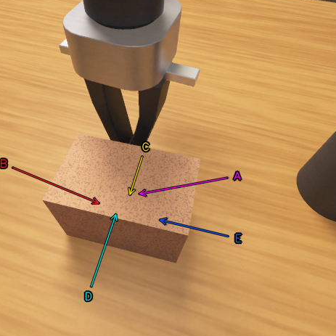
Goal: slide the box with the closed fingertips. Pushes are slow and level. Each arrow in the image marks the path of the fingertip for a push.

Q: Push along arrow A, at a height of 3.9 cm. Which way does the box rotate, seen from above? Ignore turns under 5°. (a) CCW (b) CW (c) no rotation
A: c
